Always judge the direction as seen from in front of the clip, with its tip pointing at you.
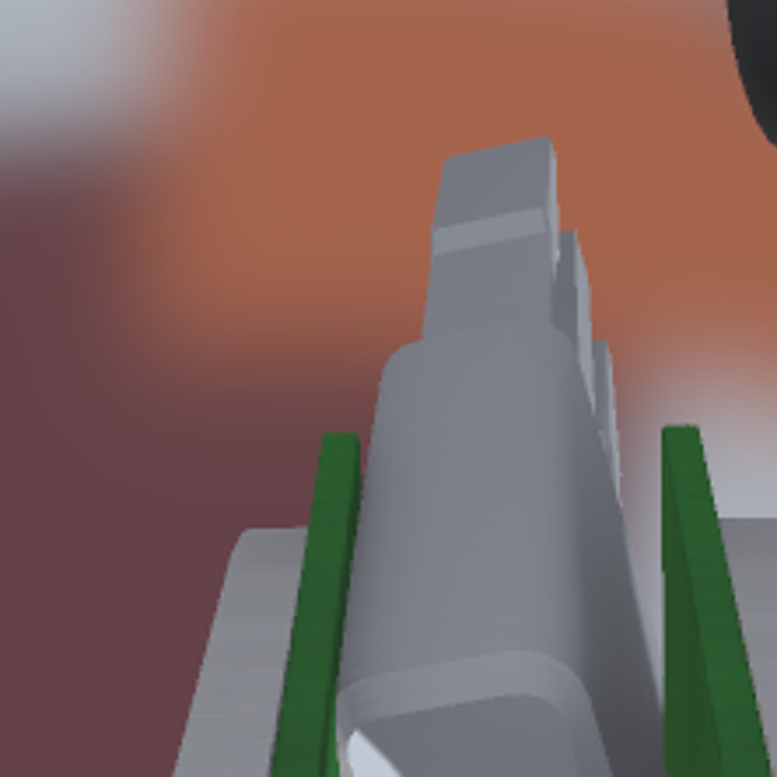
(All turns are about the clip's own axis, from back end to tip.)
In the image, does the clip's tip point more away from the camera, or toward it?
Away
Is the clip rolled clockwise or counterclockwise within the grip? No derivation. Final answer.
Clockwise
